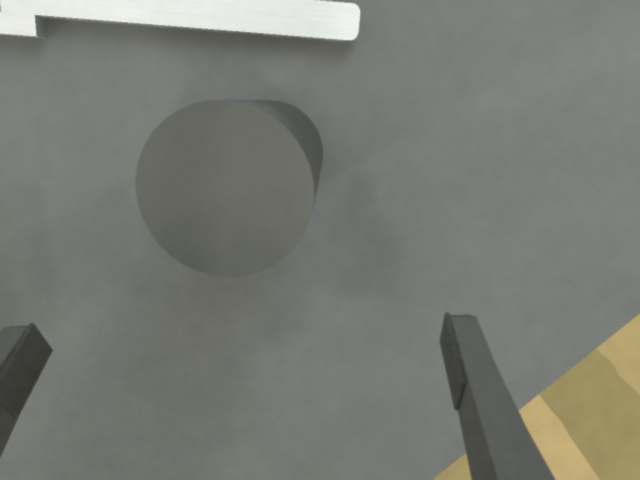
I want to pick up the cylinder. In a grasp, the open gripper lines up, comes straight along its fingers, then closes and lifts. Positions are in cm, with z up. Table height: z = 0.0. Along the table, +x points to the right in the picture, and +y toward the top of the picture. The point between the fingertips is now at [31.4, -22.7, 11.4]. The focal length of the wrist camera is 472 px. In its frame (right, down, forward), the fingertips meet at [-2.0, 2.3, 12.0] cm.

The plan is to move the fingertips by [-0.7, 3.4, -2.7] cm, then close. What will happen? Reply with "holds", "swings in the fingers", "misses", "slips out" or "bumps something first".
holds
